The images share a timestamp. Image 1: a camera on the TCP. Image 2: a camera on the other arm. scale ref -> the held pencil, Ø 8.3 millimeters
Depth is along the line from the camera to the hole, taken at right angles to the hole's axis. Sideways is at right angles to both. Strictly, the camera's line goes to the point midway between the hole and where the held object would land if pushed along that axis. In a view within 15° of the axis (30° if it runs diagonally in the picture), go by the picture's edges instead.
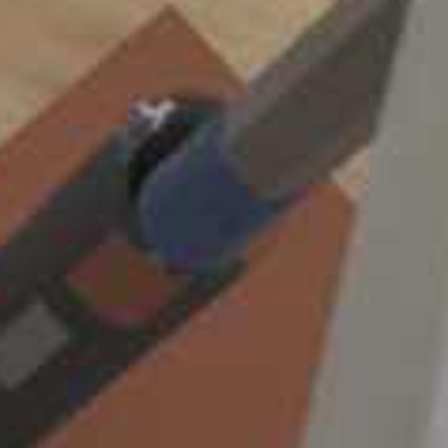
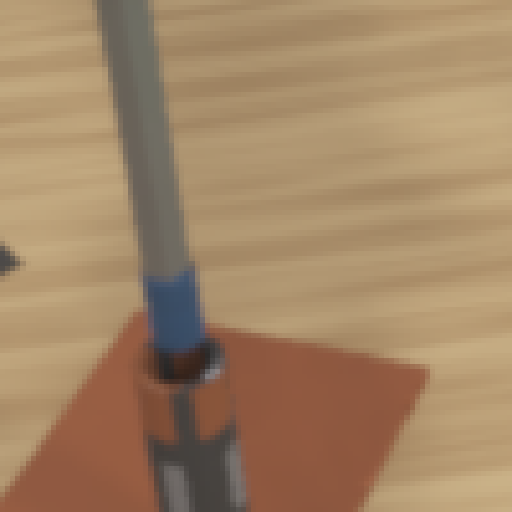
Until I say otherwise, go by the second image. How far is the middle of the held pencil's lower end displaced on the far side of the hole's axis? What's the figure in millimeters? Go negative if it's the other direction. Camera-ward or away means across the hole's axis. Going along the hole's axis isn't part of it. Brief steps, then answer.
The second image: leading end at x=179, y=339, hole at x=178, y=360
The first image: leading end at x=186, y=221, hole at x=198, y=185
Let g be the gap along the axis, d the offset away from the second image's camera, and s the offset to the right in the second image
s ≈ 0.6 mm
In the second image it looks 3.2 mm out along the axis: 0.77 g + 0.64 d = 3.2
In the first image it looks -2.3 mm out along the axis: 0.52 g - 0.73 d - 0.44 s = -2.3
Solving: g = 1.2 mm, d = 3.6 mm
=> 3.6
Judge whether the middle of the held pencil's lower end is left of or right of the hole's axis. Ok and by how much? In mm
Right, 0.6 mm
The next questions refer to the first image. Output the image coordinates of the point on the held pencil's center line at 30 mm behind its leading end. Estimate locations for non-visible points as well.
x=374, y=53
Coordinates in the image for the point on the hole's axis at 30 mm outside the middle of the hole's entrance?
x=384, y=15
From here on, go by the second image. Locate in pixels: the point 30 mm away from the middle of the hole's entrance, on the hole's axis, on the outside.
x=151, y=199
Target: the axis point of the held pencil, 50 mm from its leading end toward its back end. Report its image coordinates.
x=131, y=55
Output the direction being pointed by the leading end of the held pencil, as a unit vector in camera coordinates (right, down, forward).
[0.05, 0.76, 0.65]
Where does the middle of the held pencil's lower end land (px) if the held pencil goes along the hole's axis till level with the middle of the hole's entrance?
x=180, y=345
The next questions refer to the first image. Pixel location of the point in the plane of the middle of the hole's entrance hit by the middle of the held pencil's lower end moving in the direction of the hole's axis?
x=179, y=227
